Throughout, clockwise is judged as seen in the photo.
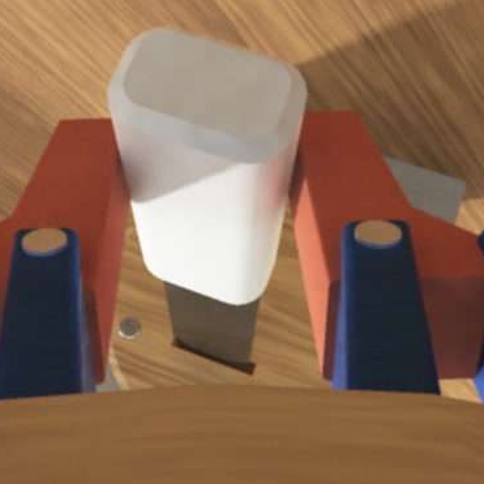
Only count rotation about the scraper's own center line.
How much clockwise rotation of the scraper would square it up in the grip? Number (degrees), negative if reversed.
-22
